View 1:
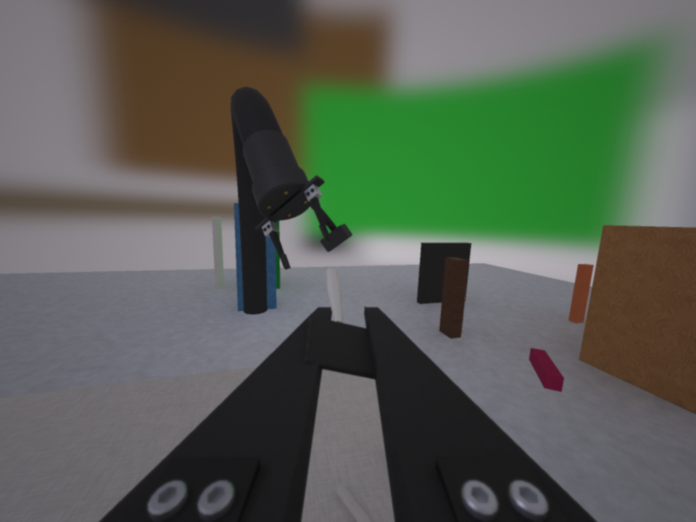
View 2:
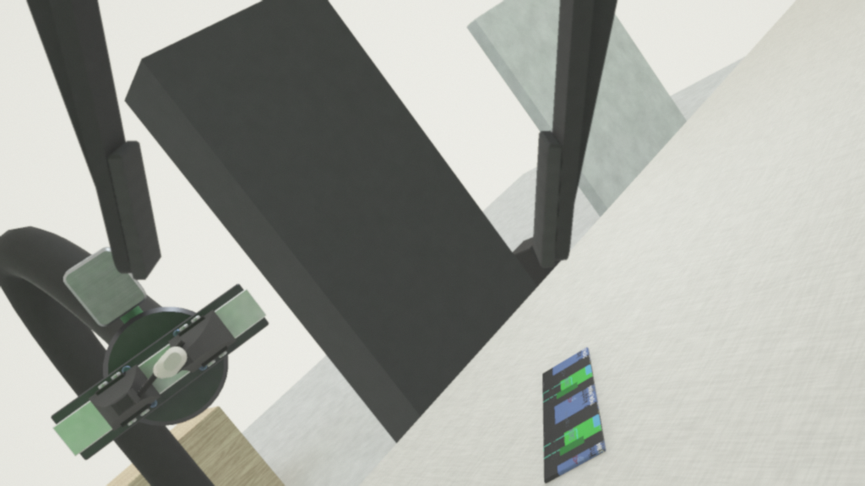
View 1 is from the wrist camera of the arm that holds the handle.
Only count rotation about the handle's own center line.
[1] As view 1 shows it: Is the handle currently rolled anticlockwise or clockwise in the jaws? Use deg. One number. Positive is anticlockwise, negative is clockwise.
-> -16

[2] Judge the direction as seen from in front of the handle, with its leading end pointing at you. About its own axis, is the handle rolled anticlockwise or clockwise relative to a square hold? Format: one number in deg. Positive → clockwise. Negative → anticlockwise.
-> -16

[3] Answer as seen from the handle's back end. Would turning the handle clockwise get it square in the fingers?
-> No

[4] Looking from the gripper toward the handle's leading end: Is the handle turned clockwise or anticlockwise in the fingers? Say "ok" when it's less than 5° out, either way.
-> Clockwise
